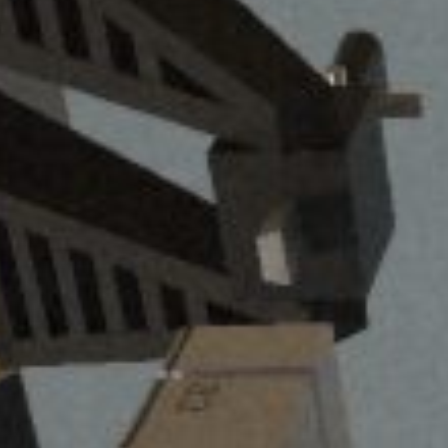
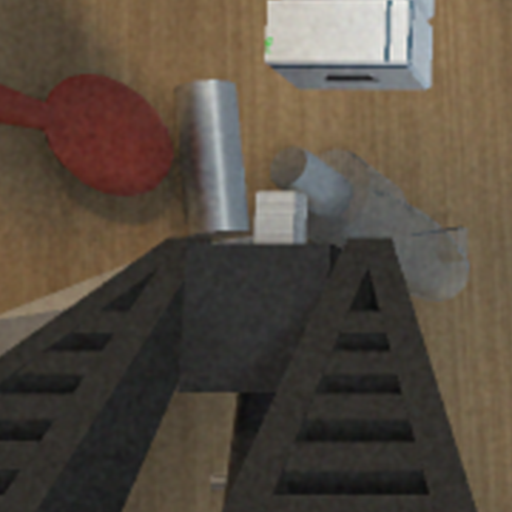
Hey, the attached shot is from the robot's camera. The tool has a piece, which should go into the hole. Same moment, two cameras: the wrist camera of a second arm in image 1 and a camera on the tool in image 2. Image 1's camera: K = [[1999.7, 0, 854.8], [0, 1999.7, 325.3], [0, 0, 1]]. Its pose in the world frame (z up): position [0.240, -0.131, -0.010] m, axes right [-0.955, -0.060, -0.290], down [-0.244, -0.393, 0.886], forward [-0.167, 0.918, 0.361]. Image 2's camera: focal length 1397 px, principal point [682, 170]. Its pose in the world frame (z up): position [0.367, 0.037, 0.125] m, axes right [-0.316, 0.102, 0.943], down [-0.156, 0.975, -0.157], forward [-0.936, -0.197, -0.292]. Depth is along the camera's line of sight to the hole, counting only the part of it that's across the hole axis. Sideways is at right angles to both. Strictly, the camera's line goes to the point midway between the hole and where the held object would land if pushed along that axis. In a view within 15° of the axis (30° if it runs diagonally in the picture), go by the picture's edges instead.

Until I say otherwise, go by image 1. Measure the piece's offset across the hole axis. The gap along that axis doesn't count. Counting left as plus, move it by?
-4.3 mm
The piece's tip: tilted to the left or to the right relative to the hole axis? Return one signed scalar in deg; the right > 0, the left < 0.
0
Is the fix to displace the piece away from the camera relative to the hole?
Yes
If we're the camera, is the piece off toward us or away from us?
toward us
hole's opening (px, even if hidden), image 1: [273, 404]
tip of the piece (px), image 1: [272, 259]
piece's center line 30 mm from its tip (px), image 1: [350, 101]
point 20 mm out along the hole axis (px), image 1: [330, 273]
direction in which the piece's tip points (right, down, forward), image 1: [0.03, 0.49, -0.87]
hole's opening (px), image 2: [350, 78]
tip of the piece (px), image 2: [278, 193]
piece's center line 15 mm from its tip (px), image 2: [270, 356]
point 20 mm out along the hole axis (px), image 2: [341, 289]
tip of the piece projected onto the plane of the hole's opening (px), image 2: [284, 74]
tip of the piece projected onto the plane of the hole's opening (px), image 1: [235, 334]
